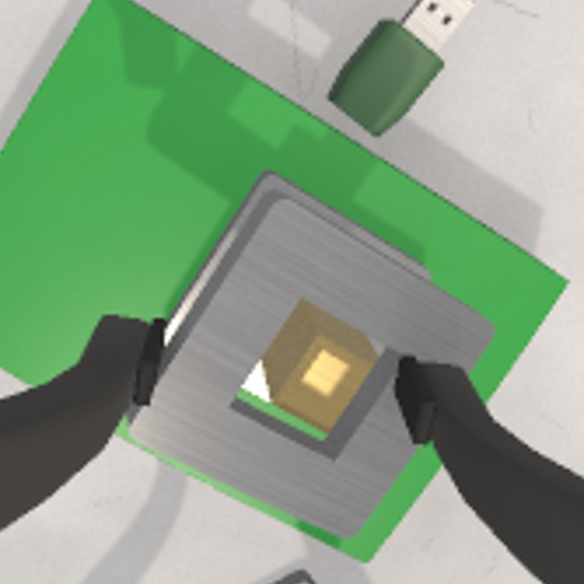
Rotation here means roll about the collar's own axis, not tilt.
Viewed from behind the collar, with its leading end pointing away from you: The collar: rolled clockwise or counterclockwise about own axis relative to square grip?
clockwise
